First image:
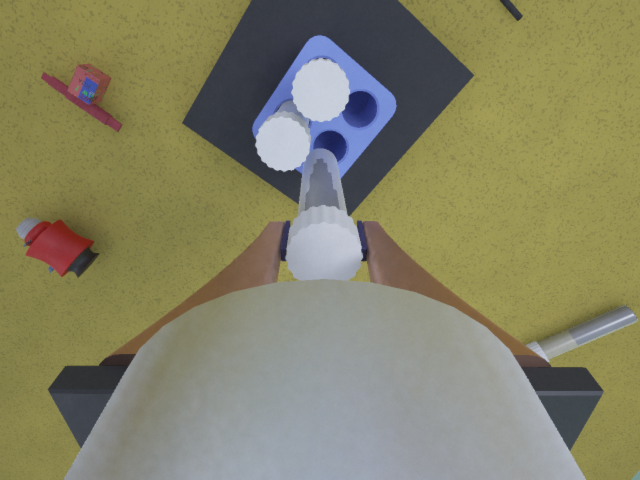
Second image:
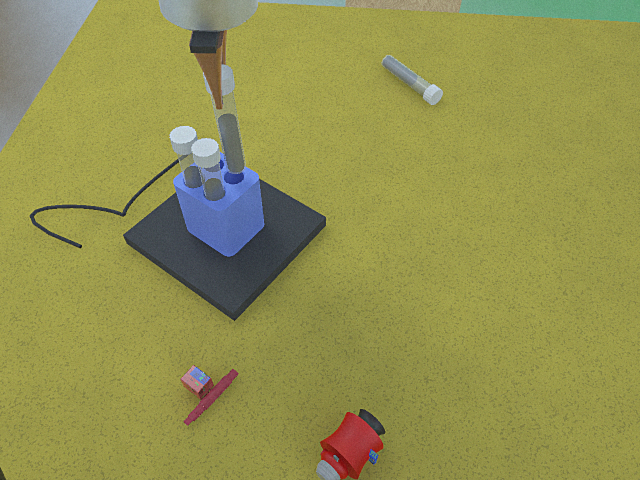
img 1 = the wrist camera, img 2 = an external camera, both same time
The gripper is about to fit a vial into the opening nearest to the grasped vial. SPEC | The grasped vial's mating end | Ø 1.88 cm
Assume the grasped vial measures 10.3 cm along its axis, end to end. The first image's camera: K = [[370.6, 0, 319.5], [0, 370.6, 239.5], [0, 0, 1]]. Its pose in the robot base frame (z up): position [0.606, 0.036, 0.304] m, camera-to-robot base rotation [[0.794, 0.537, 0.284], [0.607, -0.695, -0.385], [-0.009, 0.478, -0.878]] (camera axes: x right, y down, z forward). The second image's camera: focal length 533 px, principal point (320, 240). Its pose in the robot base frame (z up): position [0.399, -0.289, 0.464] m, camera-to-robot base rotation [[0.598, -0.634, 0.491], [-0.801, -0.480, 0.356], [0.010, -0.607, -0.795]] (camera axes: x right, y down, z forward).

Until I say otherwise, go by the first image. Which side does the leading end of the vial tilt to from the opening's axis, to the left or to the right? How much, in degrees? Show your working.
Leading end at (320, 164)
50 mm back along its center line: (321, 196)
If it were straight, that would be at (319, 199)
The difference has a component of 2.3 px to the right
At about 2.31 px/mm, that's 2.3 / 2.31 = 1.0 mm
Its tail end leans asin(1.0 / 50) = 1° that way, so its leading end points to the left
Answer: left, 1°
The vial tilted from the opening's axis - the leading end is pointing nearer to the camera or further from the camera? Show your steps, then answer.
Leading end at (320, 164)
50 mm back along its center line: (321, 196)
If it were straight, that would be at (319, 199)
The difference has a component of 3.1 px nearer to the camera
At about 2.15 px/mm, that's 3.1 / 2.15 = 1.4 mm
Its tail end leans asin(1.4 / 50) = 2° that way, so its leading end points further from the camera
Answer: further
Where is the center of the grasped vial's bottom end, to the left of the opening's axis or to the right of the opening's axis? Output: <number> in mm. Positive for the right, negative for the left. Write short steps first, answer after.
Leading end at (320, 164), opening at (330, 148)
Gap along the axis ≈ 16.9 mm
Pushed straight in, it lands at (320, 156)
Its miss has a component of 9.5 px to the left
Scale that way ≈ 1.7 px/mm
Offset = 9.5 / 1.7 = 5.6 mm
Answer: -5.6
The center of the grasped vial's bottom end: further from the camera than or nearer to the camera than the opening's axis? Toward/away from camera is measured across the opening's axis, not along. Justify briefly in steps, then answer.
The first image: leading end at (320, 164), opening at (330, 148)
The second image: leading end at (236, 167), opening at (233, 176)
Let g be the gap along the axis, d the offset away from the first image's camera, and s the offset to the right in the first image
s ≈ -5.6 mm
In the first image it looks 8.7 mm out along the axis: 0.25 g + 0.97 d + 0.05 s = 8.7
In the second image it looks 7.3 mm out along the axis: 0.7 g - 0.13 d + 0.7 s = 7.3
Solving: g = 16.9 mm, d = 4.9 mm
Answer: further
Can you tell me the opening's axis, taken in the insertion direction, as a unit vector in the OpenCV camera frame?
[0.01, -0.48, 0.88]
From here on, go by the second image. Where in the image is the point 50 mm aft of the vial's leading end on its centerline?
(228, 125)
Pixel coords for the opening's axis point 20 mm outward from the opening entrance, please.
(231, 161)
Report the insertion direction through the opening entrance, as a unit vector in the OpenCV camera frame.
[-0.01, 0.61, 0.79]
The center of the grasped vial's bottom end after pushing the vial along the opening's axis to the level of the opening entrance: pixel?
(238, 180)
